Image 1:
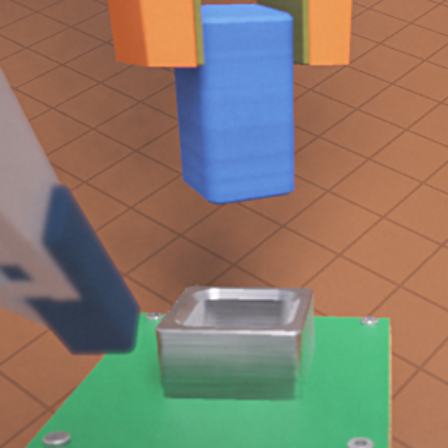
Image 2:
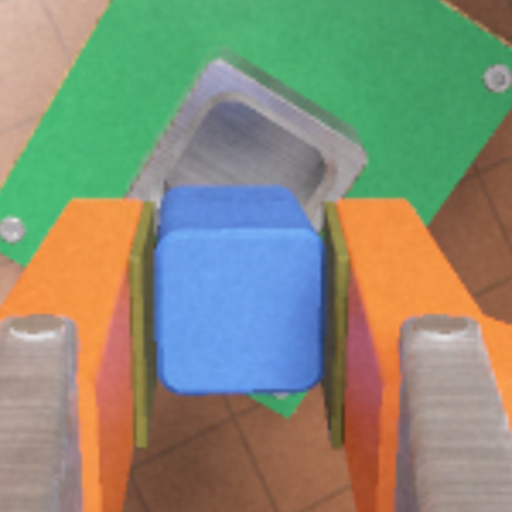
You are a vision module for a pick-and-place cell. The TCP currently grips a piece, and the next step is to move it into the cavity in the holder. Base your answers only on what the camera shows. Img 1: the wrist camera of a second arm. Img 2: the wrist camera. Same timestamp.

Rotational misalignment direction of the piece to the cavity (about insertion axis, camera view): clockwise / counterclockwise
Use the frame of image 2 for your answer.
counterclockwise

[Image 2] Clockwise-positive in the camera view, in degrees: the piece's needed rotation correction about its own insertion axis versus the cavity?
32°

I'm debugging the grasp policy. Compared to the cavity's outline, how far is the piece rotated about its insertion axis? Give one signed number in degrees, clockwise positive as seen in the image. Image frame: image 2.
-32°

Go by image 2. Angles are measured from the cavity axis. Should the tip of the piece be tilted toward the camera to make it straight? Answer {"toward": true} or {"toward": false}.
{"toward": true}

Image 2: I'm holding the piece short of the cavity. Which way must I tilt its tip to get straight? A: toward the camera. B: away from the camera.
A

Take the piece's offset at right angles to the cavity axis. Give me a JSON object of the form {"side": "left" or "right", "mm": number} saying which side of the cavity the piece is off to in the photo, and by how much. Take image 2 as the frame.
{"side": "left", "mm": 2}

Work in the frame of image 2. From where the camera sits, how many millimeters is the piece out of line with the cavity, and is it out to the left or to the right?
2 mm, to the left

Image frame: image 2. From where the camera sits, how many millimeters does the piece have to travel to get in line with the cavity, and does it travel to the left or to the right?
2 mm, to the right

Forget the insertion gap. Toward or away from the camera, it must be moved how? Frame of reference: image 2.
Toward the camera

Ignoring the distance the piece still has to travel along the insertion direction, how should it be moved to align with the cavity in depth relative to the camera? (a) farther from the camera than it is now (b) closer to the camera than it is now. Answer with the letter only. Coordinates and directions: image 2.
b

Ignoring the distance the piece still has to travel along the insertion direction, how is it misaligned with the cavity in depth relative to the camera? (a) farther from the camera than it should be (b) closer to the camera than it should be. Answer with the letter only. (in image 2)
a

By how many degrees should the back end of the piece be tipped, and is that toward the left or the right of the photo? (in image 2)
3°, toward the left.

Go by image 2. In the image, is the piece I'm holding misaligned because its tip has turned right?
No

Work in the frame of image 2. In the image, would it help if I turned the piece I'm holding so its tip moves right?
Yes
